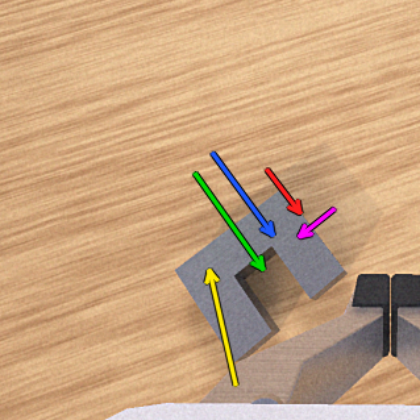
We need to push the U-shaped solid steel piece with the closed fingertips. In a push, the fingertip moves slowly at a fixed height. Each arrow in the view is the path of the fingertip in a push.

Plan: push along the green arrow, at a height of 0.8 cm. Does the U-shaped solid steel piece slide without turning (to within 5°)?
Yes.

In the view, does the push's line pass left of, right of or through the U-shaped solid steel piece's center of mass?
Through it

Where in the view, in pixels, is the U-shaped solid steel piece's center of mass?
(261, 267)

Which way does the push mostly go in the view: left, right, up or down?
down

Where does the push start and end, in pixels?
From (195, 174) to (262, 268)
